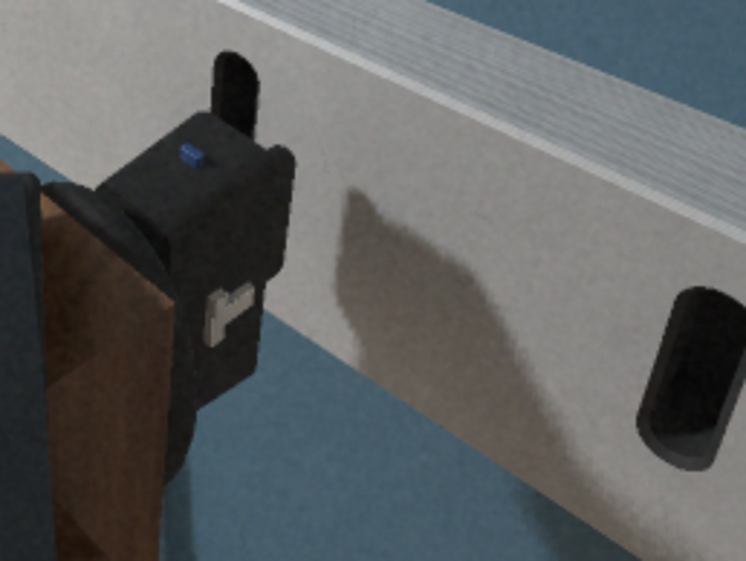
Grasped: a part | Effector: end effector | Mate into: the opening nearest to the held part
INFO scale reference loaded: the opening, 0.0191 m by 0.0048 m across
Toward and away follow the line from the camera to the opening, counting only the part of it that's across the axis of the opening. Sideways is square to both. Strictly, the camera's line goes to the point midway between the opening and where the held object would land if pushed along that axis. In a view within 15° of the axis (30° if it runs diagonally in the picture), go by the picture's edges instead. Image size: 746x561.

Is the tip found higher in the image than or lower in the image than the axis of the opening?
Lower
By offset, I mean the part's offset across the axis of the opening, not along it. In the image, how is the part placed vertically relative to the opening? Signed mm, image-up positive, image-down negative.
-9.7 mm
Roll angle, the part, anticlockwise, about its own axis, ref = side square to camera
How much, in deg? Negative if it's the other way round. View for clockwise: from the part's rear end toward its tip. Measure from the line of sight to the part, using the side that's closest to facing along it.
33
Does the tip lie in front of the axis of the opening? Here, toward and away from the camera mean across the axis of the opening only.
Yes
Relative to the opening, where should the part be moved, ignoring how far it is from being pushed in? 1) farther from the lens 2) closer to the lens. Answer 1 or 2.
1
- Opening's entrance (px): (232, 128)
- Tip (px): (279, 208)
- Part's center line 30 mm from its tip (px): (67, 356)
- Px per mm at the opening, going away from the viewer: 5.7
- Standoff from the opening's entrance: 5.7 mm
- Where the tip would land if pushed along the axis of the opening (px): (309, 182)
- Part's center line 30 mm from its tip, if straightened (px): (87, 376)
